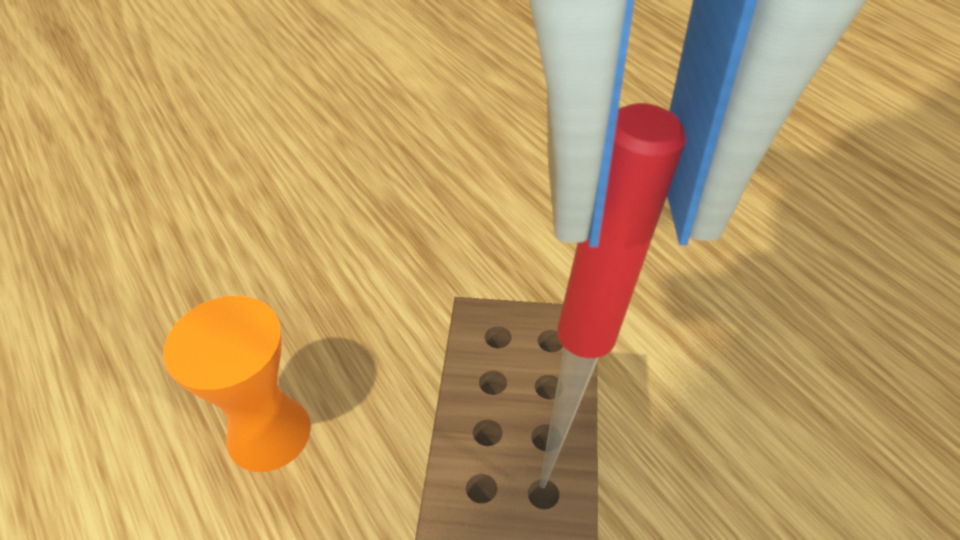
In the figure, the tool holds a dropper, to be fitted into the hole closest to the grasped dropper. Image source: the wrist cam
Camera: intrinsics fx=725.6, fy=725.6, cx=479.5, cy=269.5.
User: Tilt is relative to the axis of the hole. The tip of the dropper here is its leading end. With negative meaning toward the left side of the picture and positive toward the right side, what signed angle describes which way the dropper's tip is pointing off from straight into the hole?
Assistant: -5°

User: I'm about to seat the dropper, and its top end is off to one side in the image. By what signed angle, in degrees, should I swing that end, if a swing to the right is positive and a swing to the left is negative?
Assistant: -5°

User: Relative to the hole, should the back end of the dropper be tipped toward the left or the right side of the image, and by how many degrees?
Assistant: Toward the left side, 5 degrees
